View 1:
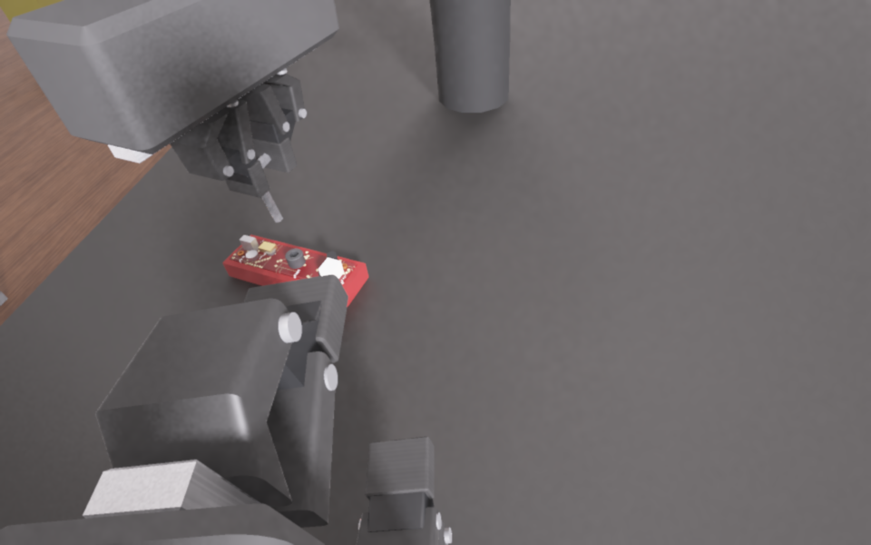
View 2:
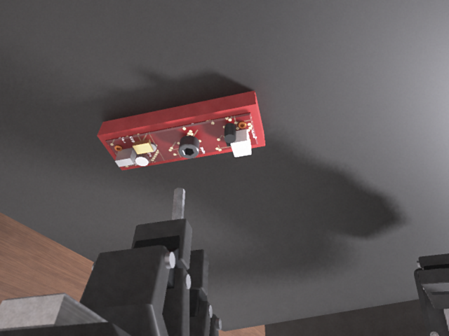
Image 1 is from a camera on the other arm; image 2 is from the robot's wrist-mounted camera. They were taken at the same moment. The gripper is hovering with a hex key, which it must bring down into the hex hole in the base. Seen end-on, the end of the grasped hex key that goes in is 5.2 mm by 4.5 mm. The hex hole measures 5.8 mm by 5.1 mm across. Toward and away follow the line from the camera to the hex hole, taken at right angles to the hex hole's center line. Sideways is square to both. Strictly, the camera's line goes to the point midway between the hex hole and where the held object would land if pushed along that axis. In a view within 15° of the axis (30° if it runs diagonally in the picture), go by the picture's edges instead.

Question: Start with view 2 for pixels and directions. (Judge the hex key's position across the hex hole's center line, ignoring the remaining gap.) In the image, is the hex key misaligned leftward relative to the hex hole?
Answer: Yes

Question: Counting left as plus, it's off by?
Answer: 1.8 mm

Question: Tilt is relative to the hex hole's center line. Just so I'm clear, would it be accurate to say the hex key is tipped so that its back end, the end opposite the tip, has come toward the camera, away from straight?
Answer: No

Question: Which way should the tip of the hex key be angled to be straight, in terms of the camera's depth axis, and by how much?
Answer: Away from the camera, 7°

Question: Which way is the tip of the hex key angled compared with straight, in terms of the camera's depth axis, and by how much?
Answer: Toward the camera, 7°
